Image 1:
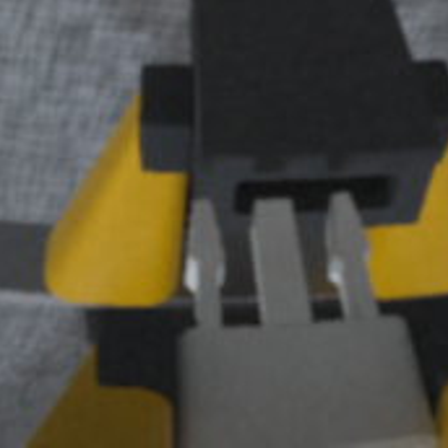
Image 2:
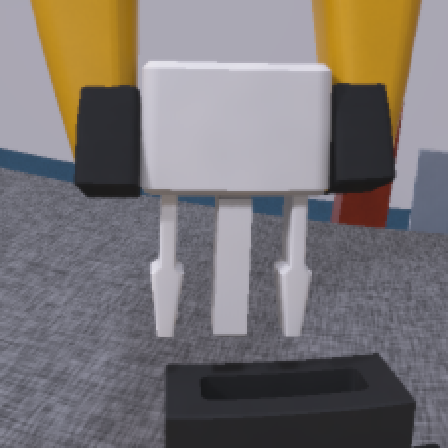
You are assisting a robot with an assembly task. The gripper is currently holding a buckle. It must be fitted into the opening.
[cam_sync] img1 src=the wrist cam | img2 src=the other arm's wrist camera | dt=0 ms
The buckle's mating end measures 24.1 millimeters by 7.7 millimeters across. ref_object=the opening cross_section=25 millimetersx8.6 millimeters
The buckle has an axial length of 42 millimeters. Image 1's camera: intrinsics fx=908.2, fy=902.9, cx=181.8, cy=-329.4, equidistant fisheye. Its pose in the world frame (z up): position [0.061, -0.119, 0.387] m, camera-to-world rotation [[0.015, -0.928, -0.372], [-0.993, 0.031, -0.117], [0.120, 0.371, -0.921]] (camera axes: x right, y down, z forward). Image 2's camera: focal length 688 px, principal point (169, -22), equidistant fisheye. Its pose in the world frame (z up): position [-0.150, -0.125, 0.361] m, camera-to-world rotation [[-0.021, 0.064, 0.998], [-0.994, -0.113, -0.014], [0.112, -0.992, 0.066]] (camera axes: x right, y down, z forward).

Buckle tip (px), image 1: (270, 214)
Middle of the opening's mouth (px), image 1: (316, 195)
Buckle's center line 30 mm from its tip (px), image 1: (297, 392)
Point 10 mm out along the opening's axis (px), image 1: (324, 245)
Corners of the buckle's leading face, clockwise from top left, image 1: (193, 200), (349, 192), (342, 226), (191, 233)
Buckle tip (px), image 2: (227, 329)
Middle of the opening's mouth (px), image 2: (283, 384)
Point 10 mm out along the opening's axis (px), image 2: (286, 325)
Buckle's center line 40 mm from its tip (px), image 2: (236, 75)
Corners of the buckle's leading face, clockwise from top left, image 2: (157, 320), (292, 320), (301, 336), (157, 337)
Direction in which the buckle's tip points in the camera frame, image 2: [-0.03, 0.99, -0.16]
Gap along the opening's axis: 8 mm
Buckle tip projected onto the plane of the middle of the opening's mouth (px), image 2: (226, 373)
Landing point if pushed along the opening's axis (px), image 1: (265, 175)

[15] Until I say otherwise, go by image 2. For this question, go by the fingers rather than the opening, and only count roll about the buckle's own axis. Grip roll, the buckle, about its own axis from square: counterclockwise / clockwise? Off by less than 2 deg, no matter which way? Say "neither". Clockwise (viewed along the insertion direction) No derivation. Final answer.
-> neither

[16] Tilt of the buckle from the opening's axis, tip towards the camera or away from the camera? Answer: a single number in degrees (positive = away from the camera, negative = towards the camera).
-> -1

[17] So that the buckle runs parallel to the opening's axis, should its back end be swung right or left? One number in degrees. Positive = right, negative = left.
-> -1

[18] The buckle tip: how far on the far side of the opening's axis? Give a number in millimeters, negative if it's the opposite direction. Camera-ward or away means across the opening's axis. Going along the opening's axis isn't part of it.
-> 4

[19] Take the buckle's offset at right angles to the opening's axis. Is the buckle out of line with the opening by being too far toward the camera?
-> No

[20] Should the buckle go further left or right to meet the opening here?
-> right

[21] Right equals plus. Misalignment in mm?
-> -9 mm

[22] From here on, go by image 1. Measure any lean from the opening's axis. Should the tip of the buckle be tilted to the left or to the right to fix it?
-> The tip should be tilted to the right.

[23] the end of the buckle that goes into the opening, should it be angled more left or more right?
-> right

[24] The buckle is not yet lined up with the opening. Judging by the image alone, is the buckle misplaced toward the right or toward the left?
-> Toward the left
